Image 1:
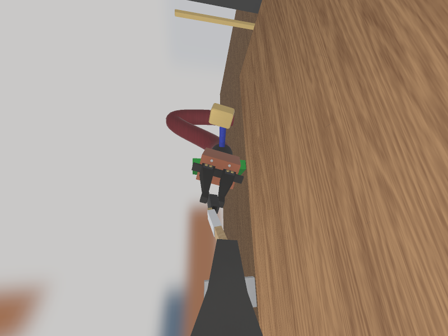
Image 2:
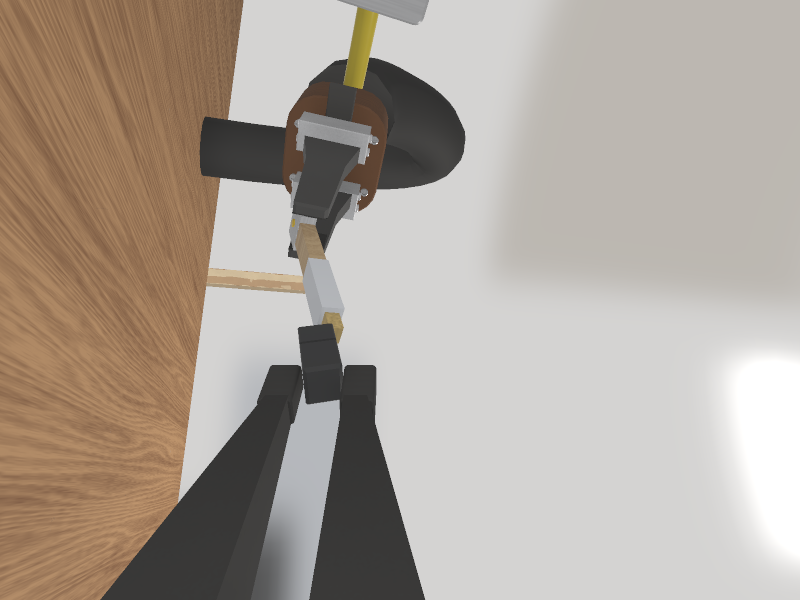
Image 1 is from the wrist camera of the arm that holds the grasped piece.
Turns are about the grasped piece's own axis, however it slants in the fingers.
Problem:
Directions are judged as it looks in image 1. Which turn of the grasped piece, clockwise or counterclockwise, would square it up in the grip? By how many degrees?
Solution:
Clockwise, 6 deg
